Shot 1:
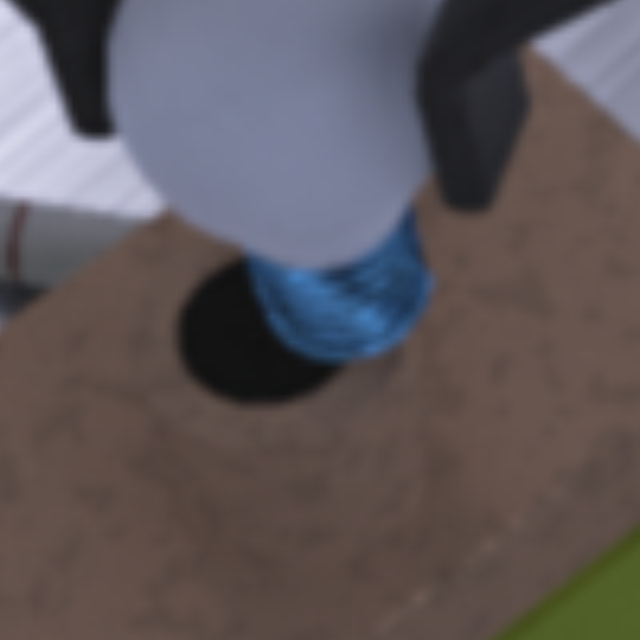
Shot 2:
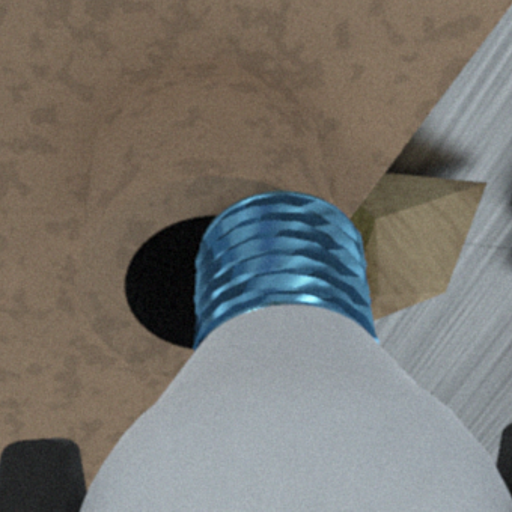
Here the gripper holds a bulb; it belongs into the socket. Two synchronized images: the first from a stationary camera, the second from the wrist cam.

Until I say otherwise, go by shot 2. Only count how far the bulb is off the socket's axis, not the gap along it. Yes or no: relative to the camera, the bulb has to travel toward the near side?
No

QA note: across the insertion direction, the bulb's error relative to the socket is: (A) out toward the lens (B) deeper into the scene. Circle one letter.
A

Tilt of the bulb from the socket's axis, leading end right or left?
Right

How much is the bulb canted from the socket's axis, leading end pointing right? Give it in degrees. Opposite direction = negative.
+3
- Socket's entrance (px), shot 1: (267, 328)
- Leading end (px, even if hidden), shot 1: (348, 293)
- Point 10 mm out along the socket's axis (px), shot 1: (254, 271)
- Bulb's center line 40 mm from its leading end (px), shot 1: (278, 54)
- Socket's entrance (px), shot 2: (213, 286)
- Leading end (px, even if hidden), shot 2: (280, 252)
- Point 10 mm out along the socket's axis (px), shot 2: (216, 353)
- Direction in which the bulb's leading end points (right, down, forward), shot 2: [-0.06, -0.56, 0.83]
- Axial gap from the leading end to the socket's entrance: 1.5 mm
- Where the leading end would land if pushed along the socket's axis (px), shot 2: (279, 243)
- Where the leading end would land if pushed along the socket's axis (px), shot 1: (350, 301)

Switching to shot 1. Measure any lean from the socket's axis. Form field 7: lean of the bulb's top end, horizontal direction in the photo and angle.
Left, 3°

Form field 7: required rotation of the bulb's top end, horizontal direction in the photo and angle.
Right, 3°
